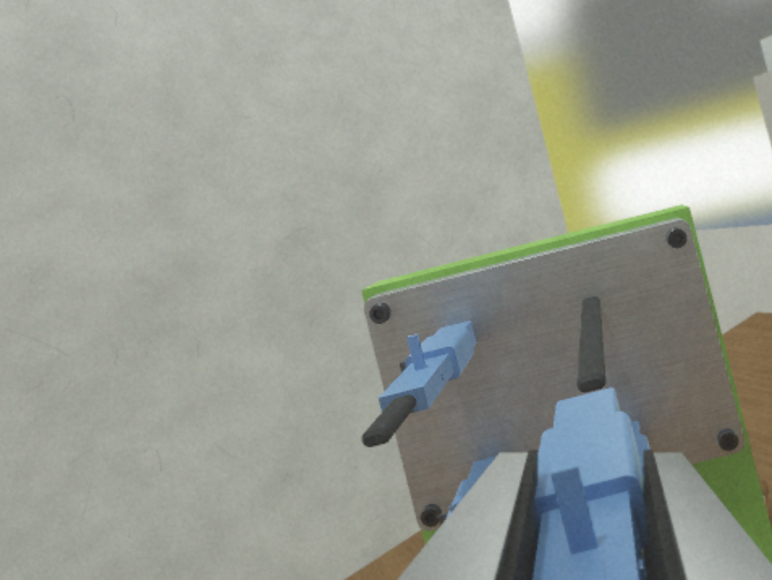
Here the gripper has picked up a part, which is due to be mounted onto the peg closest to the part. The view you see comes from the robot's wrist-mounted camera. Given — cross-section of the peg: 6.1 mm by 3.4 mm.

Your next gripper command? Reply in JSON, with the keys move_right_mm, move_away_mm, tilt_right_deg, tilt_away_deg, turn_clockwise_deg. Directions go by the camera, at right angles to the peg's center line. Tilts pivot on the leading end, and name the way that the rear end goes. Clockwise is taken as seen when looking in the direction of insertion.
{"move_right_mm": 0.2, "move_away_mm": 0.0, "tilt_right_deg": 0, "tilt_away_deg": 0, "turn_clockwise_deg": 0}
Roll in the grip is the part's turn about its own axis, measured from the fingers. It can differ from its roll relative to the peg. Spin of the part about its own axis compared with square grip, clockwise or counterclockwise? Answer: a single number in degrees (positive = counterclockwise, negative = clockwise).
14
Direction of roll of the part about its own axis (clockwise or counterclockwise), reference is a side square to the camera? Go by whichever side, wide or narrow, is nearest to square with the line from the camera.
counterclockwise
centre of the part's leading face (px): (590,415)
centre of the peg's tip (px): (591,384)
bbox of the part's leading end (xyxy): [555, 386, 625, 444]
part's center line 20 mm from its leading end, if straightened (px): (590,486)
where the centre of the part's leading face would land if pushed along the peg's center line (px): (590,384)
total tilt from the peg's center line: 0°
